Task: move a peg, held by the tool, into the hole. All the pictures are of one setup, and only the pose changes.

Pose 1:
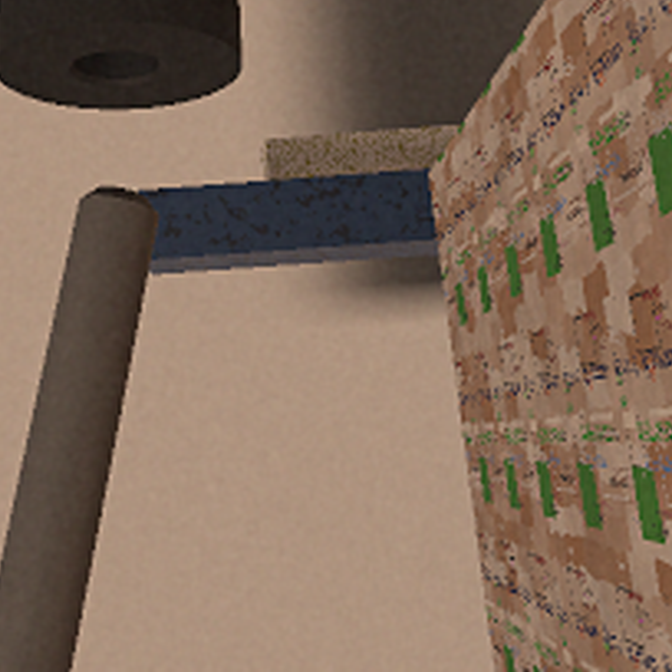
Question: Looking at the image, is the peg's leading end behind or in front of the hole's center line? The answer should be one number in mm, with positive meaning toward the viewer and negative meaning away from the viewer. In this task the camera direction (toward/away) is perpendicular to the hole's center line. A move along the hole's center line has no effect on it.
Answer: -3.3
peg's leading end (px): (121, 195)

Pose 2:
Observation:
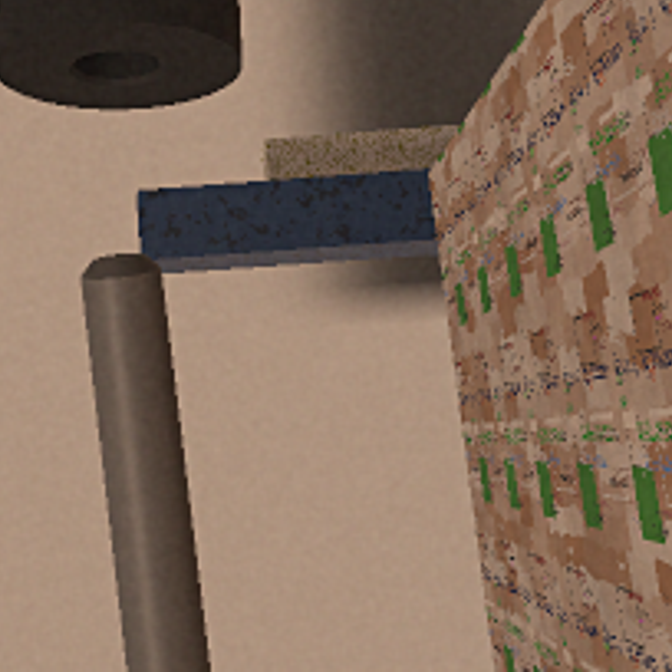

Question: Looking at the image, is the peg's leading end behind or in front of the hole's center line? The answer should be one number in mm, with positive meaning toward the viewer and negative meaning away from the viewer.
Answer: -5.0
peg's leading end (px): (119, 257)

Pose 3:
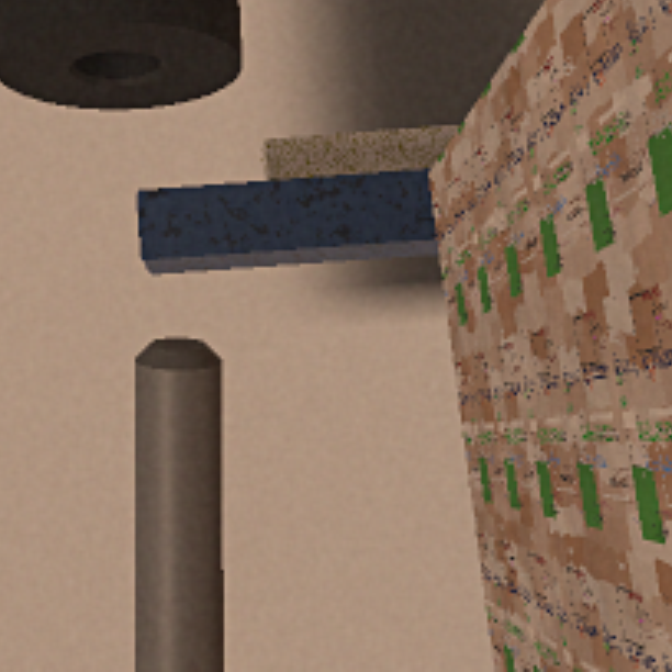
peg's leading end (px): (178, 344)

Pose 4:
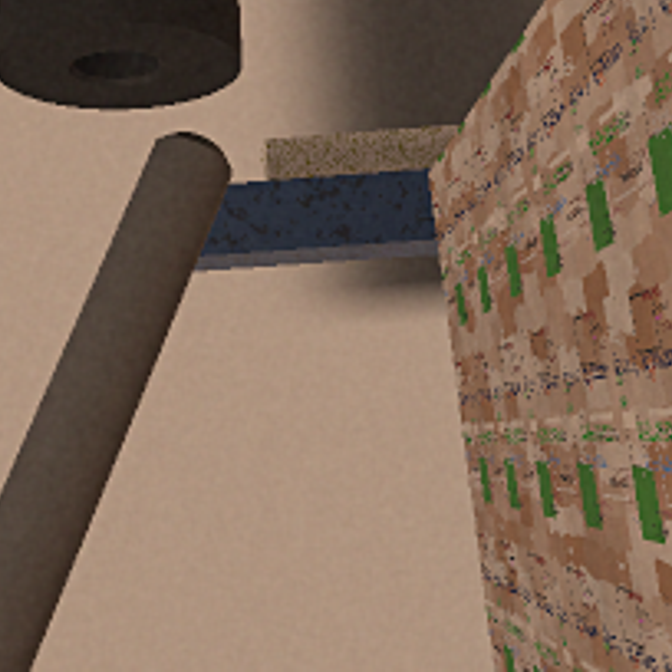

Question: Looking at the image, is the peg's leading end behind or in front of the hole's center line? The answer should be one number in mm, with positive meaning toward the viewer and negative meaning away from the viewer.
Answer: 0.3
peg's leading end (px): (198, 146)
